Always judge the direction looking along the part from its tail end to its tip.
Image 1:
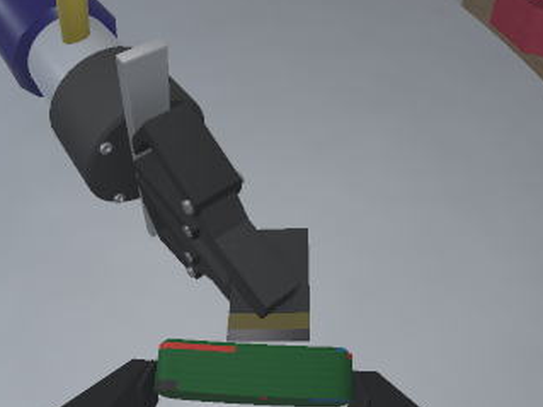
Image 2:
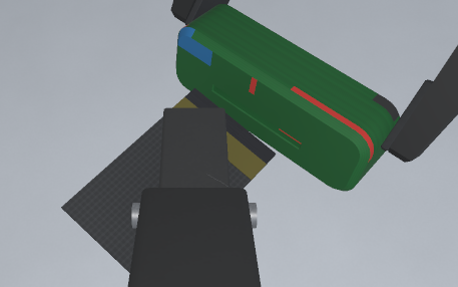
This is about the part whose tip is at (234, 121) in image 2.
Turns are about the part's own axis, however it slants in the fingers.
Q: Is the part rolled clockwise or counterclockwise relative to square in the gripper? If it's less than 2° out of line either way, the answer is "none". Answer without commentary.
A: clockwise

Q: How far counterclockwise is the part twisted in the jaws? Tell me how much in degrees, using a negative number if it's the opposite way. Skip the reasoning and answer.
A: -14
